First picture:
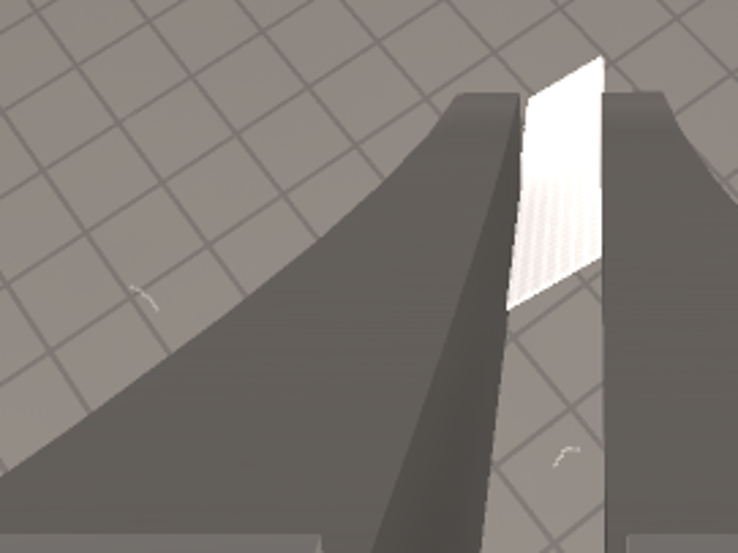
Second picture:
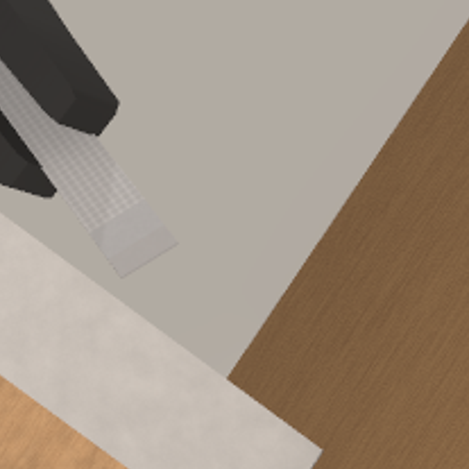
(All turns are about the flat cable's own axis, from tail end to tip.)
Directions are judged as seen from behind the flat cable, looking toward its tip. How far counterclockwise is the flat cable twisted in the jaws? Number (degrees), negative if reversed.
+31

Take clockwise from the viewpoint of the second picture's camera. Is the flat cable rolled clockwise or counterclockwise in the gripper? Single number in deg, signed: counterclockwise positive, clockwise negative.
-31
